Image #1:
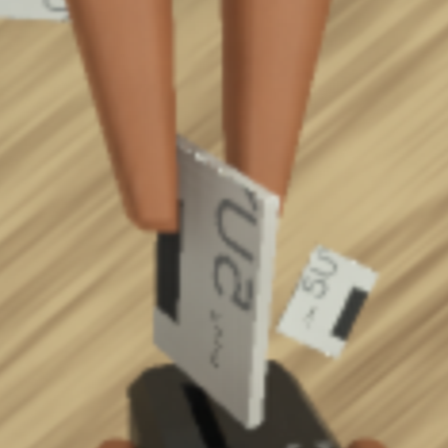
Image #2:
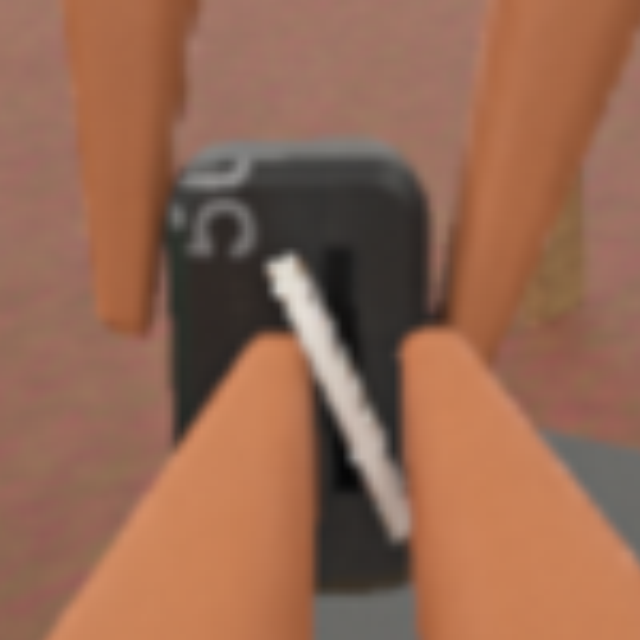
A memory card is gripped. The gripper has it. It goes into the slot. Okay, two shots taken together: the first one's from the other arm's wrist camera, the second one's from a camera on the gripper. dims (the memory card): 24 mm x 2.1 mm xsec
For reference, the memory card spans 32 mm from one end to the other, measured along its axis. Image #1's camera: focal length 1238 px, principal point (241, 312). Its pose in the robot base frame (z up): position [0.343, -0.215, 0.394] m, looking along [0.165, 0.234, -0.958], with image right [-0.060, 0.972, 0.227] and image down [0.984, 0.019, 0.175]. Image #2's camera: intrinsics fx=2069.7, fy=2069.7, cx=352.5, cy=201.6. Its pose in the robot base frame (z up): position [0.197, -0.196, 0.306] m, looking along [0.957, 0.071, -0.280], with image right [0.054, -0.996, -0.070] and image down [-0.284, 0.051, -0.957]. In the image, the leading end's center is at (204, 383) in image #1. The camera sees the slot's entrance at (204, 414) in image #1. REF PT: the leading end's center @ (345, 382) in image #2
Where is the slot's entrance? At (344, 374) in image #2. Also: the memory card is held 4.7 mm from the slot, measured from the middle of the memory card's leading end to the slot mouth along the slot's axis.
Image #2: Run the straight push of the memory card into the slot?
No. Swing the memory card's rear end 12 deg toward the bottom of the picture, pivoting on its leading end. Twist it 23 deg clockwise, as seen from its rear end. Then guide it straight in.
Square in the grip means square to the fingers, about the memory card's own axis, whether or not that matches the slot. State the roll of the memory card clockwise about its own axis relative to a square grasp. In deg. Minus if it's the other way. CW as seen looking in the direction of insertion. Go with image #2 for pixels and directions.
-23
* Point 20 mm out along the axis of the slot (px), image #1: (202, 273)
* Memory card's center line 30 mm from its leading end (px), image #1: (215, 177)
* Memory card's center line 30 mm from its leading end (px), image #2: (343, 397)
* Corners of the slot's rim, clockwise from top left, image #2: (325, 249), (355, 248), (362, 497), (333, 498)
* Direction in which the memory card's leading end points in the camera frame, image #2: [0.00, 0.05, 1.00]
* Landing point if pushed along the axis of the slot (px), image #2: (343, 370)
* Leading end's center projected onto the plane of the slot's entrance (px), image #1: (204, 415)
